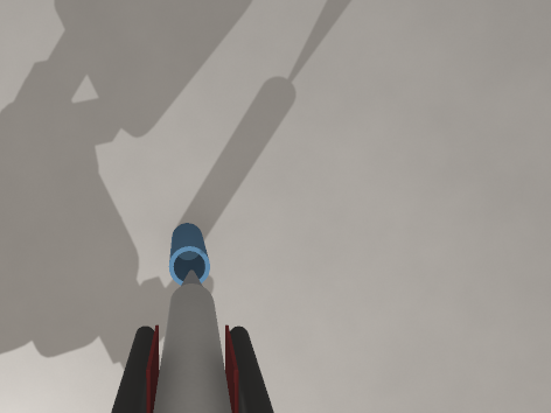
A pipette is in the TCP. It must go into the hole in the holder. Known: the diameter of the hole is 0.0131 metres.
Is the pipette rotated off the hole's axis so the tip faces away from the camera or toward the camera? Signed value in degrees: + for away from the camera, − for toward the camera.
1
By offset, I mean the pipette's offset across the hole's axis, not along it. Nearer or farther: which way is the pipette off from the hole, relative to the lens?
Farther
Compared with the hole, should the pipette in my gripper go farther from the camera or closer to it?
It should go closer to the camera.
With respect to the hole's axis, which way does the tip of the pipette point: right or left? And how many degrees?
1° right
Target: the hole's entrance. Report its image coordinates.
x=189, y=266
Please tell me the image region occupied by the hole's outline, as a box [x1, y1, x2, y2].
[173, 251, 205, 282]
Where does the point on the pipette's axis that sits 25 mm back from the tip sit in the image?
x=191, y=293
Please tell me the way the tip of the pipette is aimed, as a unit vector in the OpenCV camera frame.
[0.02, 0.00, 1.00]
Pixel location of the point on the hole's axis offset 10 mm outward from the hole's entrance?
x=190, y=273
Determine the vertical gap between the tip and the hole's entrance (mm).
5.4
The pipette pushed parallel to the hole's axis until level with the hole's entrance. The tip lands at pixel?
x=191, y=269
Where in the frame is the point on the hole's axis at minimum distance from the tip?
x=189, y=270
